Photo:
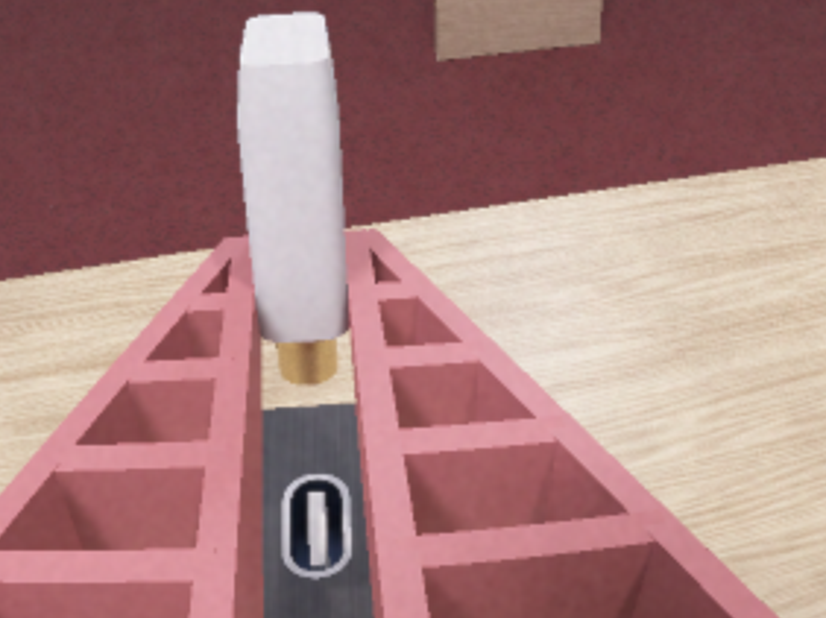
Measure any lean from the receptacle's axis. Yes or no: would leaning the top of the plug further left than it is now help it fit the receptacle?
yes
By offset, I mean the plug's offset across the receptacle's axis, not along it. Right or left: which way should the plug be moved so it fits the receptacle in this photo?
left
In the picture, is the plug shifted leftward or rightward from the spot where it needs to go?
It's shifted rightward.
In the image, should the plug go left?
Yes
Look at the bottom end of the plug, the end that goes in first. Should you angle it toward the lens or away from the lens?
away
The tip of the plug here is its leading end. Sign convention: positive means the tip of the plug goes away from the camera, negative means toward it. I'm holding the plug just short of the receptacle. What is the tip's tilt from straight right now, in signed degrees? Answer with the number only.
-5
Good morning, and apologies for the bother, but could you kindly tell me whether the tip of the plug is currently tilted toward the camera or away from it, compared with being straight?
Toward
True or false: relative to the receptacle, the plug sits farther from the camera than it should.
True
